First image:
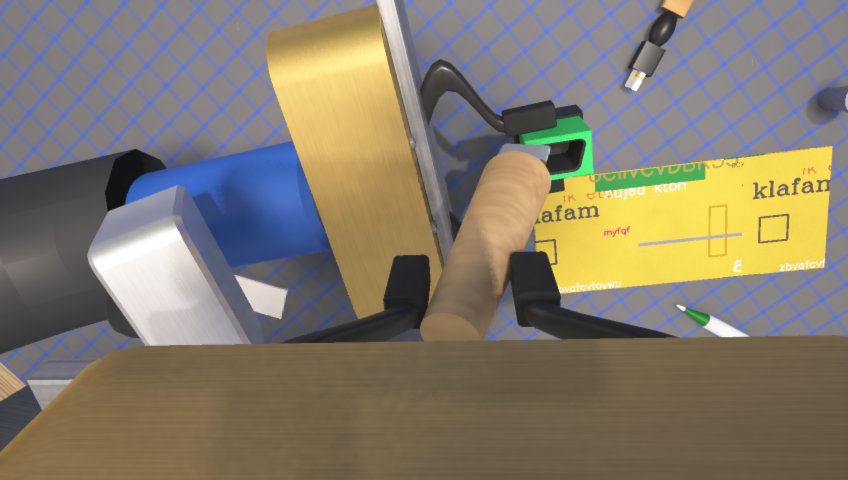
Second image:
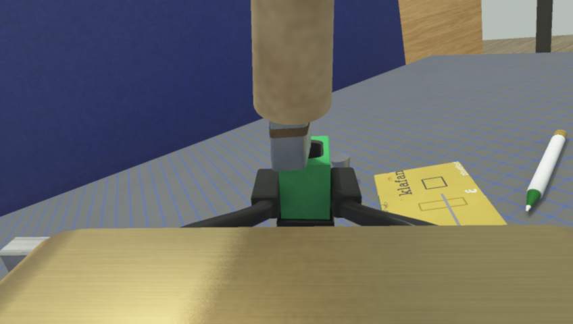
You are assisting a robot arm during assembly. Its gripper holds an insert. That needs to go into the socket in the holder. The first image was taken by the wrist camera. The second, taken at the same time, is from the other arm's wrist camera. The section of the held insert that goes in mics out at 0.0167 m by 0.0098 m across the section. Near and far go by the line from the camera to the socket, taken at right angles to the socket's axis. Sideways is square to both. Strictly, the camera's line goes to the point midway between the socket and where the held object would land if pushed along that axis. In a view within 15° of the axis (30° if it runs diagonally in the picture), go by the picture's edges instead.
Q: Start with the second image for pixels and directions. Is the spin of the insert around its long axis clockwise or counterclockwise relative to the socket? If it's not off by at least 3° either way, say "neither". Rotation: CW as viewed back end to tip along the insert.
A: clockwise
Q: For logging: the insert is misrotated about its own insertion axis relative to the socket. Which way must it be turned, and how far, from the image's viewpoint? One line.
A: counterclockwise 7 degrees
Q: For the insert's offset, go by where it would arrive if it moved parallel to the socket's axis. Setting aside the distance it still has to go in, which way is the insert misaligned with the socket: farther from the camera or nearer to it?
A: Nearer
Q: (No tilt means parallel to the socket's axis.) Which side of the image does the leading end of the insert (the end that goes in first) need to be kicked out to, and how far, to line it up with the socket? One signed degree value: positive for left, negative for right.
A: -2°
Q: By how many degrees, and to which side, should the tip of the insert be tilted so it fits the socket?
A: 2° to the right
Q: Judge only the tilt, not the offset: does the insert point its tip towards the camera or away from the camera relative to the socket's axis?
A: away
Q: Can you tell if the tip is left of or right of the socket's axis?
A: left
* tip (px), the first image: [526, 156]
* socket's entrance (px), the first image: [559, 158]
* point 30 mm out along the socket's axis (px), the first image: [577, 189]
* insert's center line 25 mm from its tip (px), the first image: [512, 188]
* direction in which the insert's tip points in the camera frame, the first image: [0.32, -0.53, 0.79]
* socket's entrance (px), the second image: [305, 148]
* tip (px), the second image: [292, 155]
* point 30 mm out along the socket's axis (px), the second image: [304, 56]
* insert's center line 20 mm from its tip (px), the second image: [292, 98]
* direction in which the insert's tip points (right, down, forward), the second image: [0.01, 0.73, 0.68]
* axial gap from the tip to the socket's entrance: 2.9 mm
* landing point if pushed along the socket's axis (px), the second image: [292, 163]
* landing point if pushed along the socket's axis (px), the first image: [525, 154]
